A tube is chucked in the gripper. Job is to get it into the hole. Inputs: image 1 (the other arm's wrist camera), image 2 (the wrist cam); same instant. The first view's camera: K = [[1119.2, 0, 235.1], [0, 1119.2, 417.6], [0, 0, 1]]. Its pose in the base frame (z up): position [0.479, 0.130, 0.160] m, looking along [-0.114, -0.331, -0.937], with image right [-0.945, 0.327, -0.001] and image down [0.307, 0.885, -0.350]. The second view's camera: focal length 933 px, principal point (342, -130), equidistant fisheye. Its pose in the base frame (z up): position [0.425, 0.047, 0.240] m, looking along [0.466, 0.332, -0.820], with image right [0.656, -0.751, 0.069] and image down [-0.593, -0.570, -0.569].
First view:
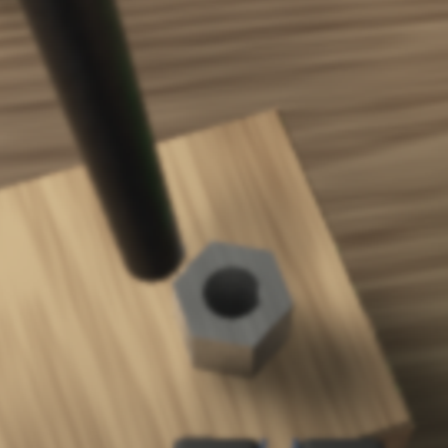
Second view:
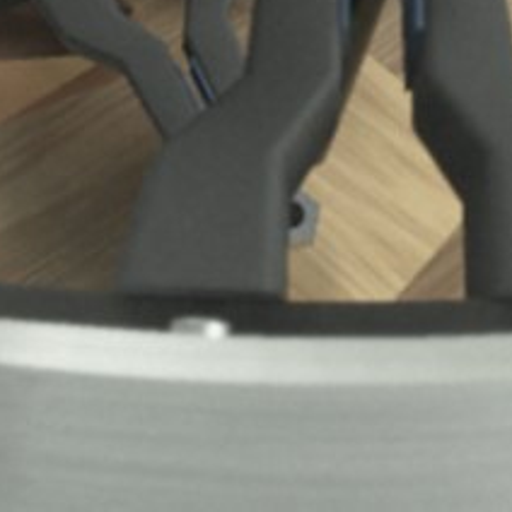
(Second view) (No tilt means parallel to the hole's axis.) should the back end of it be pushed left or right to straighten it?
left

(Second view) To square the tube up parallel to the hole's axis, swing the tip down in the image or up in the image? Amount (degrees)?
up, 3.0°

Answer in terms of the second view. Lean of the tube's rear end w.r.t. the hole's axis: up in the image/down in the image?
up

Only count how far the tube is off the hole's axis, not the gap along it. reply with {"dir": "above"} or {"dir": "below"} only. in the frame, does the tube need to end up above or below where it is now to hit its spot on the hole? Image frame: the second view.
{"dir": "below"}

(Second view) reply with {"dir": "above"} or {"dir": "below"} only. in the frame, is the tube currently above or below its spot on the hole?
{"dir": "above"}
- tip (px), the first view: (153, 254)
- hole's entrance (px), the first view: (232, 292)
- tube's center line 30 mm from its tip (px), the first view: (84, 49)
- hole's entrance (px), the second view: (289, 214)
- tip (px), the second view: (311, 152)
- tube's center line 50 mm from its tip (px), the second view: (351, 36)
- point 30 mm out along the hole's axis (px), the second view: (292, 176)
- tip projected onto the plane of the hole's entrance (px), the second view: (308, 178)
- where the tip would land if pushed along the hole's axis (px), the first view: (165, 335)

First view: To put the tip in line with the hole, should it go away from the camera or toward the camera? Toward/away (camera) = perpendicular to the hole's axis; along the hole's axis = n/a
away

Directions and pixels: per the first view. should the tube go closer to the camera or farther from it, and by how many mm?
farther from the camera, 4.6 mm
